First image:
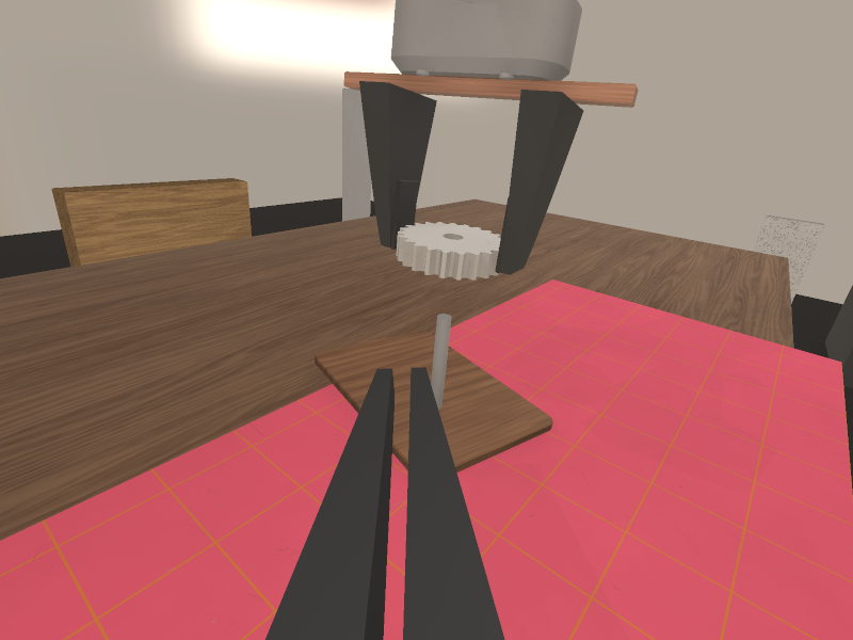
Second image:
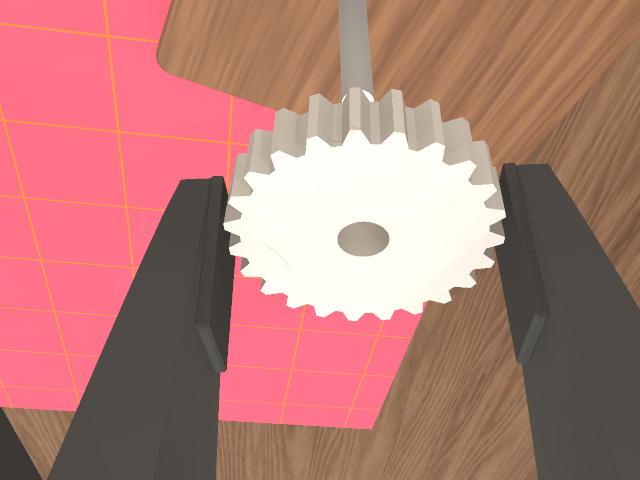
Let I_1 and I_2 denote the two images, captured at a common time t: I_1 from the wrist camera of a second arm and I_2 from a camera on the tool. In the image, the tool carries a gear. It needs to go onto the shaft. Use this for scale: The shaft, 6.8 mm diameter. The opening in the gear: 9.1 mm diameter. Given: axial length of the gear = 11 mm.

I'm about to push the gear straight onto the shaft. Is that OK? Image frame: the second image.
Yes. It's lined up and straight, so guide it straight on.
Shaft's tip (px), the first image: (444, 316)
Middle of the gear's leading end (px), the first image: (450, 259)
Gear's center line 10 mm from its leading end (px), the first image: (452, 238)
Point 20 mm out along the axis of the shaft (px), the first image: (448, 276)
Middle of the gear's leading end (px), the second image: (362, 196)
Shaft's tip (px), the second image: (358, 102)
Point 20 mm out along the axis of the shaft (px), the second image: (362, 168)
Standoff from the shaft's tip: 27.9 mm
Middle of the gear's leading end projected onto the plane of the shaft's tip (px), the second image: (357, 101)
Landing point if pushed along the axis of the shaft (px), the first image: (444, 317)
